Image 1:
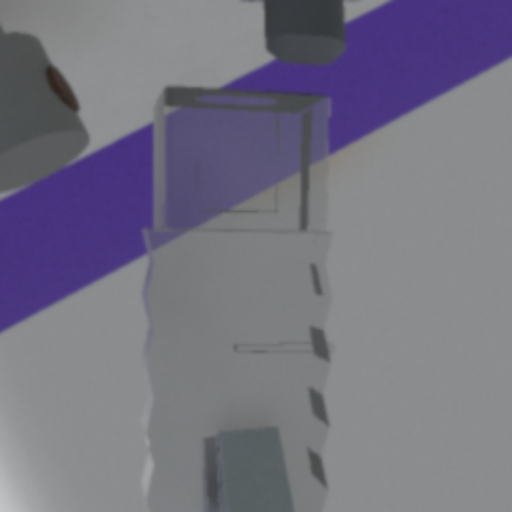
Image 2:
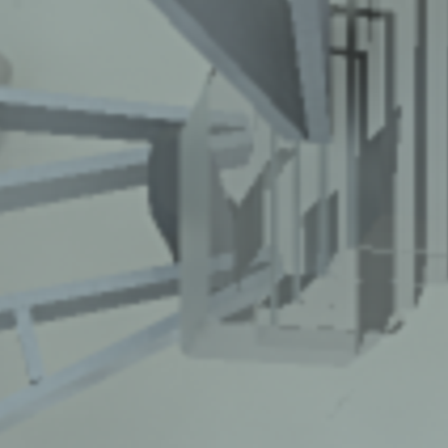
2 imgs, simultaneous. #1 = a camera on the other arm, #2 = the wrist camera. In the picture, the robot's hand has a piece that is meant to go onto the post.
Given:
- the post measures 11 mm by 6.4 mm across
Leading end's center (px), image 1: [238, 100]
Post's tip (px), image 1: [306, 58]
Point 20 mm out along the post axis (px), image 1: [313, 201]
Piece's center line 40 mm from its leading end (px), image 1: [235, 379]
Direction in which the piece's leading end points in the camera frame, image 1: [0.02, -1.00, -0.09]
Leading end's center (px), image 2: [268, 249]
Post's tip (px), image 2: [178, 176]
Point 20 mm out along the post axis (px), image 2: [151, 112]
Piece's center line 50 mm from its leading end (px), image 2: [401, 87]
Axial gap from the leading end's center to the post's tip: 0.2 cm
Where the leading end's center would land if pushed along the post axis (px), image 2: [270, 255]
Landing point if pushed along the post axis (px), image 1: [237, 84]
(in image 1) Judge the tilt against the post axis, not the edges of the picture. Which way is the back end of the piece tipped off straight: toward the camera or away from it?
The back end is tipped away from the camera.
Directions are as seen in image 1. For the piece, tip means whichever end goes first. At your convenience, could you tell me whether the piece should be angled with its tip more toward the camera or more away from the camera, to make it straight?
Away
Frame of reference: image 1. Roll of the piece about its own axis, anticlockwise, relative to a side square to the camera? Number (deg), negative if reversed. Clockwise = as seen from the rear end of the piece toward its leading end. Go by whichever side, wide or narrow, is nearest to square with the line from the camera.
-10
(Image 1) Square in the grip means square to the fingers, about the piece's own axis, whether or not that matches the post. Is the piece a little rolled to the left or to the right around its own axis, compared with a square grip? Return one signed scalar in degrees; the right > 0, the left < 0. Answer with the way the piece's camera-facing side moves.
0
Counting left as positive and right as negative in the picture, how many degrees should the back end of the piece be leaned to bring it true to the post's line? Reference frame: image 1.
-3°
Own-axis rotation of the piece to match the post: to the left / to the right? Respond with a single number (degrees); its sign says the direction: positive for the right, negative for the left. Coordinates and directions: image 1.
0
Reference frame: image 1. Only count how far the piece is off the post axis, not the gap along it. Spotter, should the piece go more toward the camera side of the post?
Yes
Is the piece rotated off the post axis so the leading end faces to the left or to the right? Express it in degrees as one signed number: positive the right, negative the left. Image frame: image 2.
-14
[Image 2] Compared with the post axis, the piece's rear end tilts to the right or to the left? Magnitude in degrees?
Right, 14 degrees
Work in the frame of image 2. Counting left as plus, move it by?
6 mm
